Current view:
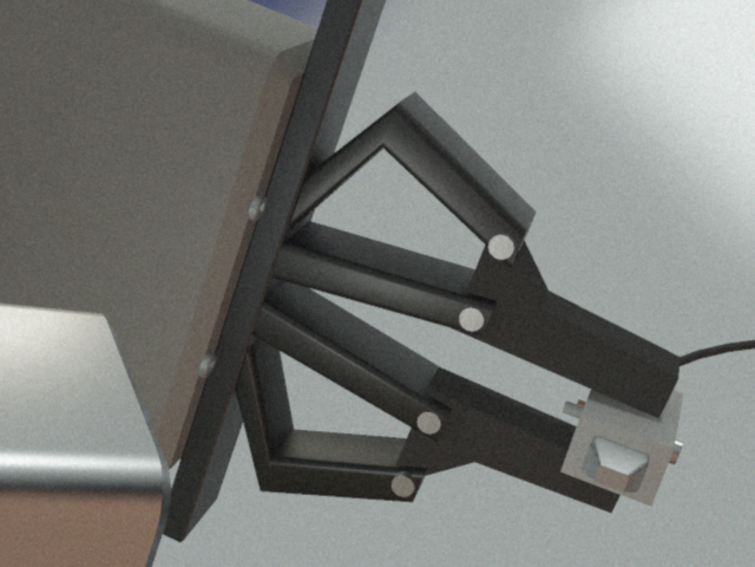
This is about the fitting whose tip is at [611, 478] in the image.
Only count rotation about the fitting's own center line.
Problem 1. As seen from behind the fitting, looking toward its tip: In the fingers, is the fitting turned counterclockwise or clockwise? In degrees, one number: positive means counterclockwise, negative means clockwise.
-4.9
